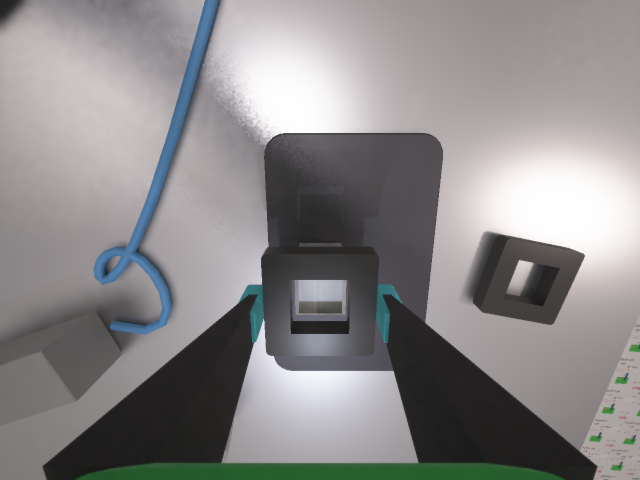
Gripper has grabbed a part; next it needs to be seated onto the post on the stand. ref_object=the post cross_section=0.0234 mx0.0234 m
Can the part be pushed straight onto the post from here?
Yes. It's lined up and straight, so guide it straight on.
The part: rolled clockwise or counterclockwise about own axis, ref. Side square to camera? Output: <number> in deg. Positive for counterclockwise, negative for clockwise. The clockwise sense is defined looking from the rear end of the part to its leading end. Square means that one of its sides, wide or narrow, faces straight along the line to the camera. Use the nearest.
0
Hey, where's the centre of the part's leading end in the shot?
[320, 296]
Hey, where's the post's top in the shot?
[320, 294]
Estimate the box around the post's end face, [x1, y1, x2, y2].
[298, 273, 342, 313]
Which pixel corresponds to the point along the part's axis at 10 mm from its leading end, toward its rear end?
[319, 307]
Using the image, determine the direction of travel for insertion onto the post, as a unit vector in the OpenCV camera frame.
[0.00, -0.28, 0.96]
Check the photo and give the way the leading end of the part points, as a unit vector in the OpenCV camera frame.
[0.00, -0.28, 0.96]
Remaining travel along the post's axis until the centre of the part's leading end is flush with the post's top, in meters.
0.0028 m
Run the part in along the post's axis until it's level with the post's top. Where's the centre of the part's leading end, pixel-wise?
[320, 293]
